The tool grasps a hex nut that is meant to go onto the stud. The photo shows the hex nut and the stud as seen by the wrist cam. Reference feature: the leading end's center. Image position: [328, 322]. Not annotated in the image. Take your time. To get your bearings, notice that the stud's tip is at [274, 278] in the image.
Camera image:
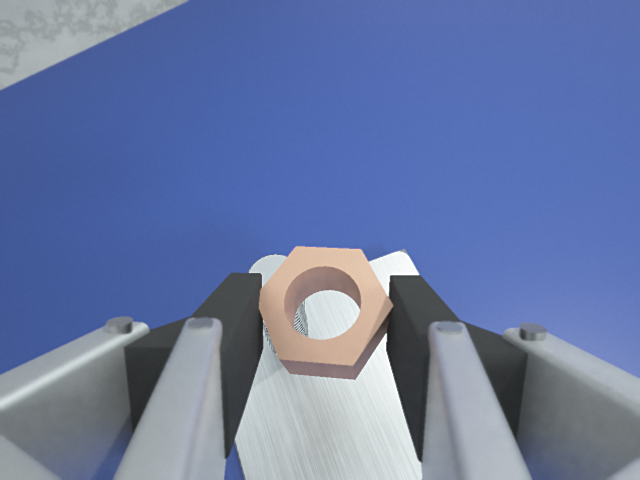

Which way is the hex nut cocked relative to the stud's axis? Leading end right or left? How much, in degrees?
Right, 6°

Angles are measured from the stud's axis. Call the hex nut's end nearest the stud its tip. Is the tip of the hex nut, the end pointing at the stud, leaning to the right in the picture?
Yes

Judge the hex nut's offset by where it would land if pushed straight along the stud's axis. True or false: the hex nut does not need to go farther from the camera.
False

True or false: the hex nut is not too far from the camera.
True

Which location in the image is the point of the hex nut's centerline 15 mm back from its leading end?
[323, 303]

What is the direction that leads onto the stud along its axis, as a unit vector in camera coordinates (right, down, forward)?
[0.01, 0.49, 0.87]

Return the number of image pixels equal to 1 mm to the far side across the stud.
2.7

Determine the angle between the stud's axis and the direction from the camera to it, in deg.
25°

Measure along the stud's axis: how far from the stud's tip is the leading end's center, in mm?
10.0 mm

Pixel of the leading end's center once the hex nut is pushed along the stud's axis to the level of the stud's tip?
[327, 332]

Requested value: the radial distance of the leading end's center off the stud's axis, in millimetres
26.1 mm
